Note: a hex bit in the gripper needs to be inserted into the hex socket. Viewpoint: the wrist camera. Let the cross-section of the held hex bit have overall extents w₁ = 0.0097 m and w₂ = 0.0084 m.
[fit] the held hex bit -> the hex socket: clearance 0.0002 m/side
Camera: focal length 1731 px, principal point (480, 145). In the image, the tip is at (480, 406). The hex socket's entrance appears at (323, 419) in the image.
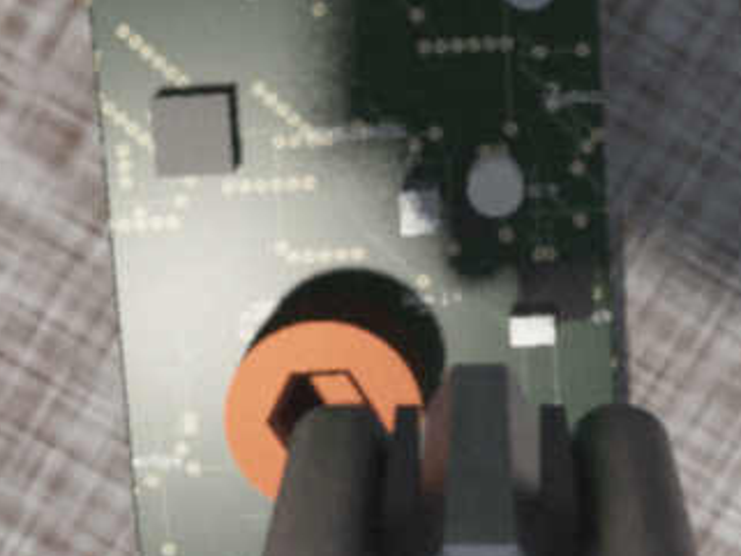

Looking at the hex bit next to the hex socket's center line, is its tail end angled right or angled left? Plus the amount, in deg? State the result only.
0.1 degrees left
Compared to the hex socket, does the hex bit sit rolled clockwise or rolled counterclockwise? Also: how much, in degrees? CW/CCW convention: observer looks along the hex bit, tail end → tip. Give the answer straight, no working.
3.2 degrees clockwise
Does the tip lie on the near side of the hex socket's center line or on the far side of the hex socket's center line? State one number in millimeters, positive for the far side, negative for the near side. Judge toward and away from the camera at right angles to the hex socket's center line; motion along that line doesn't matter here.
-11
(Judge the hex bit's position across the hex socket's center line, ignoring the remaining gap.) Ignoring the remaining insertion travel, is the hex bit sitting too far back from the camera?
No.
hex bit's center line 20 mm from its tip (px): (480, 483)
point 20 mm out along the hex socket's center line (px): (304, 484)
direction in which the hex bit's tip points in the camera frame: [0.00, -0.16, 0.99]
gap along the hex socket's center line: 23 mm
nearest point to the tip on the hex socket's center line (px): (301, 496)
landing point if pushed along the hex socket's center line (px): (479, 339)
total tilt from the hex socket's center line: 0.5 degrees
